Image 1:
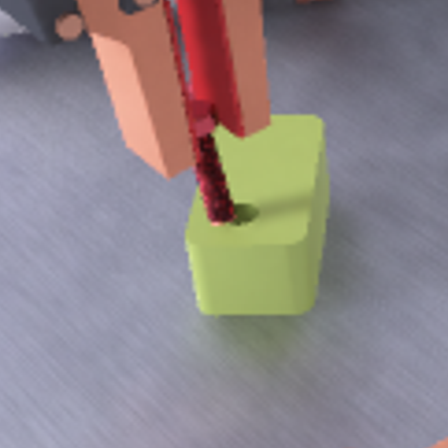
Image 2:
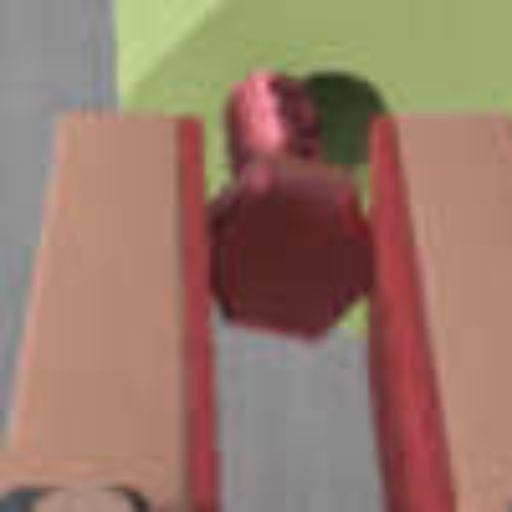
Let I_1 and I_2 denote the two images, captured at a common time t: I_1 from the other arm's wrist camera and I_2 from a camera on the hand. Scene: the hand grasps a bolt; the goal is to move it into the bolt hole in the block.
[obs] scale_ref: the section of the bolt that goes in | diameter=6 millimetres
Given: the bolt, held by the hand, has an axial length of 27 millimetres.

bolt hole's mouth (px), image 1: x=241, y=213
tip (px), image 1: x=222, y=217
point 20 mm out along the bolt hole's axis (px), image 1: x=229, y=139
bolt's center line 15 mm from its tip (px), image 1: x=205, y=158
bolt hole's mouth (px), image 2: x=330, y=123
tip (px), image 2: x=269, y=113
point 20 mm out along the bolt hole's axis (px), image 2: x=357, y=286
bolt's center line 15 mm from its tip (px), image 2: x=280, y=192
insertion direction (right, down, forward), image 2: [-0.02, -0.38, 0.92]
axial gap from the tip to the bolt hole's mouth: 1 mm
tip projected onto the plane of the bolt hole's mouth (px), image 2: x=268, y=108
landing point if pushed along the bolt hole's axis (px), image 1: x=223, y=219

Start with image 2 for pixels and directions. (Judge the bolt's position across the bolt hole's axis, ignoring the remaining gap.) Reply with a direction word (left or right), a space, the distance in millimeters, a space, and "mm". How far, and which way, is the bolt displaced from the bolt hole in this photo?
left 4 mm

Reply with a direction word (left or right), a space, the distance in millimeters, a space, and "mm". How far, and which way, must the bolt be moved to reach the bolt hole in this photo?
right 4 mm

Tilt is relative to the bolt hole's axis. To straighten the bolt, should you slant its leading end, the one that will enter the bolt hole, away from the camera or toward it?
toward

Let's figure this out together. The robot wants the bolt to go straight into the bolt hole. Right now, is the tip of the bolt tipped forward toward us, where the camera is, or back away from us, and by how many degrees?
Back away from us, 10 degrees.

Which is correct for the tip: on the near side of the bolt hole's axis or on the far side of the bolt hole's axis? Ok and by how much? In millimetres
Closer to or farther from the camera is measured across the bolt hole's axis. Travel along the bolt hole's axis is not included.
2 mm to the near side

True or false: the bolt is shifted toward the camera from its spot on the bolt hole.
True
